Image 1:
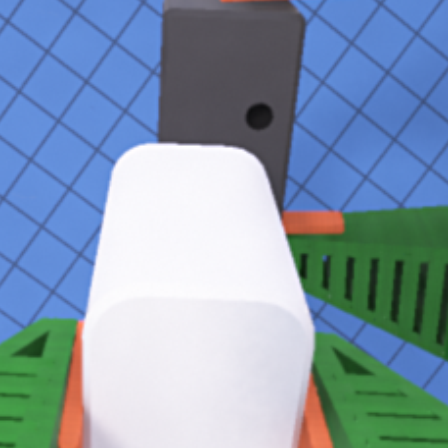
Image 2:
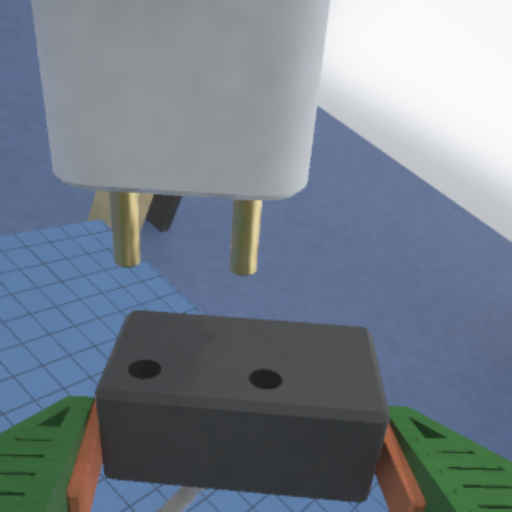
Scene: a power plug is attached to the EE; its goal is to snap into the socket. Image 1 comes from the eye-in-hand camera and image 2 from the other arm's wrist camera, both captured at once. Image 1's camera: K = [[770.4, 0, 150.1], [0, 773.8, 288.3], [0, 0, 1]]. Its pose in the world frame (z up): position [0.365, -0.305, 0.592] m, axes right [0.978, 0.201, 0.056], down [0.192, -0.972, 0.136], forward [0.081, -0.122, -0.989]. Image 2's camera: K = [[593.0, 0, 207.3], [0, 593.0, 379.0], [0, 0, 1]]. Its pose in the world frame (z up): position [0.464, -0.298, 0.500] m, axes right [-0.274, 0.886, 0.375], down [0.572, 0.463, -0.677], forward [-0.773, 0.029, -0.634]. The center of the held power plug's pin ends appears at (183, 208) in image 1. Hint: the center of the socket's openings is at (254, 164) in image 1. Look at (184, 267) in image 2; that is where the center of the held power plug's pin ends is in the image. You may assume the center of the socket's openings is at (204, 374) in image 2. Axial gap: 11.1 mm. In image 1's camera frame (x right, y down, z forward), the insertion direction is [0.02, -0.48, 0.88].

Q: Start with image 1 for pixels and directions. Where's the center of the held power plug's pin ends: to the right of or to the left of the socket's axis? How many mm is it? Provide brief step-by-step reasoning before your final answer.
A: Leading end at (183, 208), socket at (254, 164)
Gap along the axis ≈ 11.1 mm
Pushed straight in, it lands at (182, 186)
Its miss has a component of 74.2 px to the left
Scale that way ≈ 5.14 px/mm
Offset = 74.2 / 5.14 = 14.4 mm
So: 14.4 mm left
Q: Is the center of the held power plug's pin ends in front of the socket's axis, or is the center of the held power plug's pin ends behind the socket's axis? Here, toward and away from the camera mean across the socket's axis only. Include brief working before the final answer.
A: Image 1: leading end at (183, 208), socket at (254, 164)
Image 2: leading end at (184, 267), socket at (204, 374)
Let g be the gap along the axis, d the offset away from image 1's camera, and s the offset to the right in image 1
s ≈ -14.4 mm
In image 1 it looks 3.8 mm out along the axis: 0.35 g + 0.93 d + 0.13 s = 3.8
In image 2 it looks 17.3 mm out along the axis: 0.8 g - 0.08 d - 0.59 s = 17.3
Solving: g = 11.2 mm, d = 1.9 mm
So: behind
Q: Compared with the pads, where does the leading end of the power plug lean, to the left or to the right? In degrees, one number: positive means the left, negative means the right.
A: -1
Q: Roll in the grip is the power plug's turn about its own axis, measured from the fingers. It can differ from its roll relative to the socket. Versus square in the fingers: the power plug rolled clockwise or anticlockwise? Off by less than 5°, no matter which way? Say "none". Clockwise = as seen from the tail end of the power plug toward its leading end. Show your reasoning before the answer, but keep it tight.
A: Across its leading end, its midline runs from (172, 208) to (194, 209)
Square in the fingers, that would run from (172, 207) to (194, 209)
So it's rolled about 1° anticlockwise
So: none
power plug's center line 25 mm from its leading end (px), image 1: (186, 271)
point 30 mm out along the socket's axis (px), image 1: (272, 229)
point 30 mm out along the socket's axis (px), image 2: (210, 182)
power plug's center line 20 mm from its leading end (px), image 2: (185, 140)
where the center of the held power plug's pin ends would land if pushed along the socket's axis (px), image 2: (184, 325)
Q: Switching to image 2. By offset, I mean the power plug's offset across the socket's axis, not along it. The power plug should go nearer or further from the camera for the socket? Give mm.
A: Nearer, 14.1 mm.
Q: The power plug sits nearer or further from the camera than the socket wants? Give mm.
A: Further, 14.1 mm.
